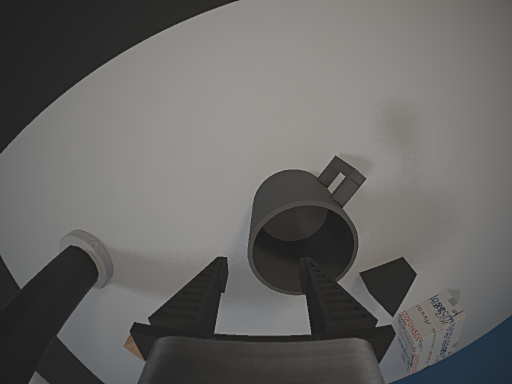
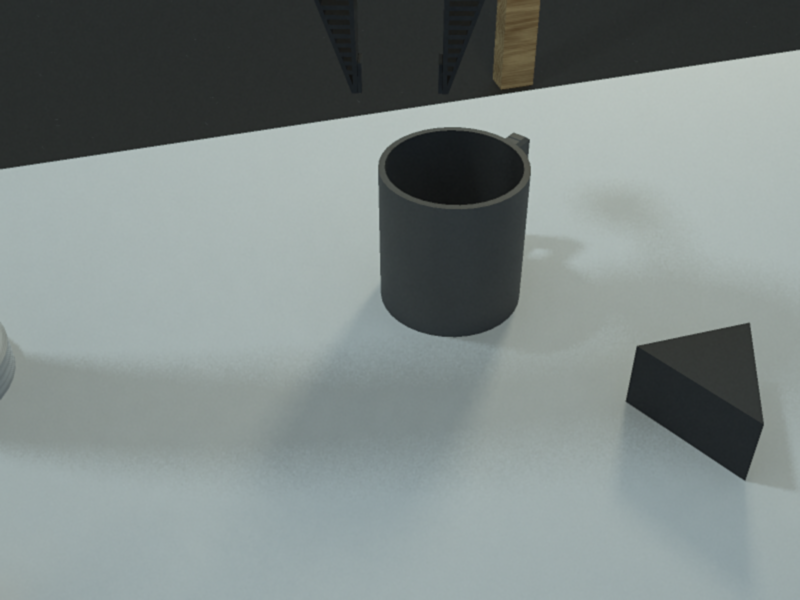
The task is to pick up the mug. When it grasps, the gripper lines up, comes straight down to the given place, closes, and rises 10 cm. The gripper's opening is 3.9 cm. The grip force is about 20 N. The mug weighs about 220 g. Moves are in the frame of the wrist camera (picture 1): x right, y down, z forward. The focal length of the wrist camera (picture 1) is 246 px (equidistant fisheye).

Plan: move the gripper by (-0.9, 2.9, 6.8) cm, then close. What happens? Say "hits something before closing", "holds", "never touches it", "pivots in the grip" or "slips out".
hits something before closing

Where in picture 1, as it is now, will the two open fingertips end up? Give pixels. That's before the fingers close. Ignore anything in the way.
(226, 274) and (273, 274)

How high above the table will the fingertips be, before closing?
6.7 cm
